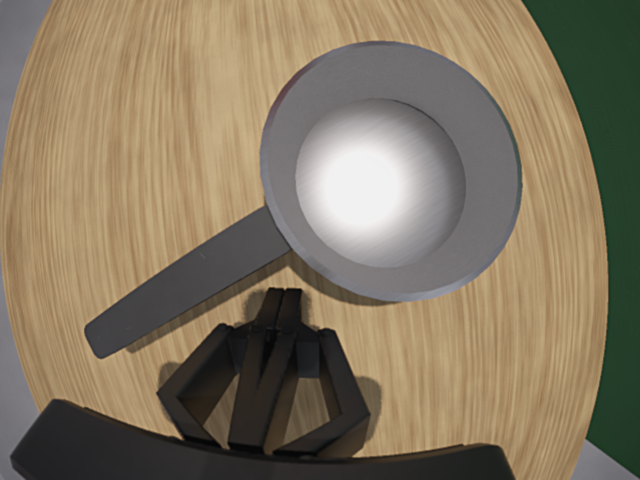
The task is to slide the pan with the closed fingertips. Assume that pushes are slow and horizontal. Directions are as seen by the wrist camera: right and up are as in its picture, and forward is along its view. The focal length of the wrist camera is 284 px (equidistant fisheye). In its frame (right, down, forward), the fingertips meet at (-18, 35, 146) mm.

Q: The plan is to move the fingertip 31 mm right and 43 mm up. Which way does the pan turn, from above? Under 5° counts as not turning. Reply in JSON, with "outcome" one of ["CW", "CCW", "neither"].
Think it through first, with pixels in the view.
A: The push goes from (286, 306) to (345, 224).
In the view, it goes mostly up.
The center of mass is at (373, 180).
The push's line passes through the center of mass.
Pushing up, through the center of mass, slides it with almost no turn.
Answer: {"outcome": "neither"}

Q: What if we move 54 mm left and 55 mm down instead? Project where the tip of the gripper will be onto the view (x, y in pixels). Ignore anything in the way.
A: (202, 388)

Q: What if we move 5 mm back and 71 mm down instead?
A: (289, 422)

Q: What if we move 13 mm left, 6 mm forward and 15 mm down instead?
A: (265, 329)

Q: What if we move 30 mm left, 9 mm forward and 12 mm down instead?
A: (238, 321)
